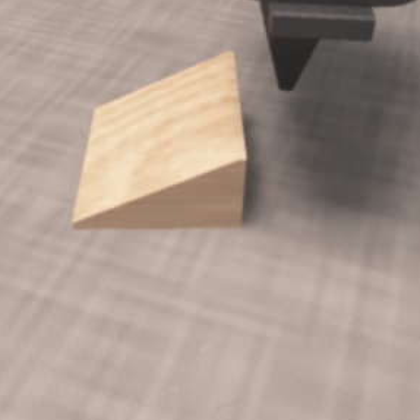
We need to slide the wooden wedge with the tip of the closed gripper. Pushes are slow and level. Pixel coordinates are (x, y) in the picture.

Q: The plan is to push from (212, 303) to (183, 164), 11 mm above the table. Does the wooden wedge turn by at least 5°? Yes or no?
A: No
